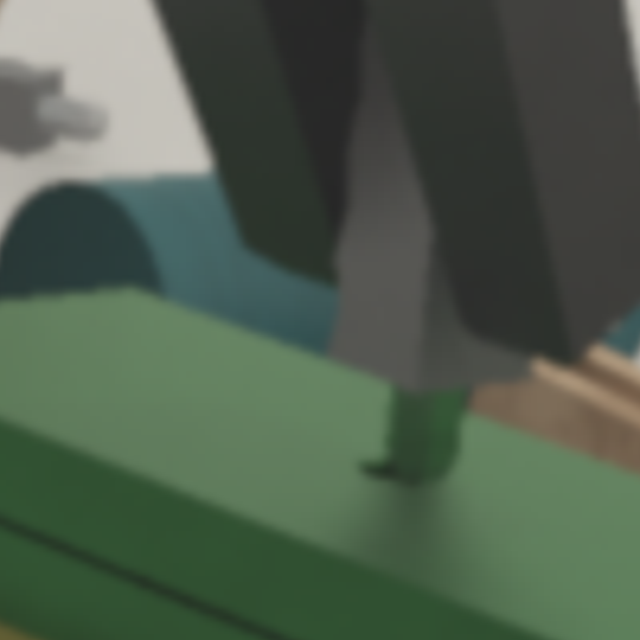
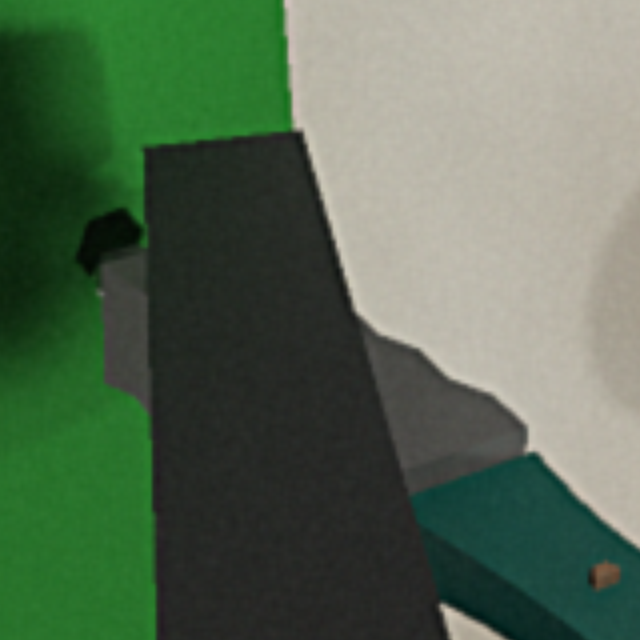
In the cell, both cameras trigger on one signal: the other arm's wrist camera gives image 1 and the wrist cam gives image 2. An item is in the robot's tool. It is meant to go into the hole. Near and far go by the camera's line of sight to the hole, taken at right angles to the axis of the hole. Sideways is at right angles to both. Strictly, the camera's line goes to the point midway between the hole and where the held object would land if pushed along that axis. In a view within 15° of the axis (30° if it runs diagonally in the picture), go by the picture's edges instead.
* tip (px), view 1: [418, 475]
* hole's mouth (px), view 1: [398, 471]
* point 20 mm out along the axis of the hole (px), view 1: [462, 32]
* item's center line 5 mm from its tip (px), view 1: [430, 366]
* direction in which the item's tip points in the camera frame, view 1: [-0.10, 0.97, 0.23]
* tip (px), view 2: [114, 269]
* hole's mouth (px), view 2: [110, 245]
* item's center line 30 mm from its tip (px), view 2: [528, 561]
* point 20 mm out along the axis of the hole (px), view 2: [368, 426]
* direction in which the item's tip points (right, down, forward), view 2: [-0.52, -0.36, 0.77]
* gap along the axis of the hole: 0.2 mm
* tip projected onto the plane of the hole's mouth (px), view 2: [112, 268]
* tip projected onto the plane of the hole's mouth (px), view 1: [418, 479]
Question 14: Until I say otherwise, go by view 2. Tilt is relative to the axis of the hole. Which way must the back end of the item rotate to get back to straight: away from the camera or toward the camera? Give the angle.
Away from the camera, 2°
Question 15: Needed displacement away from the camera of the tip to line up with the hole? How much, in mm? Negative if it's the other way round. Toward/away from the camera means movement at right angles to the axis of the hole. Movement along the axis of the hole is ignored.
-0.9
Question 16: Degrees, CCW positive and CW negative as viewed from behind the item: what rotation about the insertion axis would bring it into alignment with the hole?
8°
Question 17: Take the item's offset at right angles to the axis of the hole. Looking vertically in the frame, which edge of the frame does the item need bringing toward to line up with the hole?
The top edge
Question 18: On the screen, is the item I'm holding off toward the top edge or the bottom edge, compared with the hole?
bottom
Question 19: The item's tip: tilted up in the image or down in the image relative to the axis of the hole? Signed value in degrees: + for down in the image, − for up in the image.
0
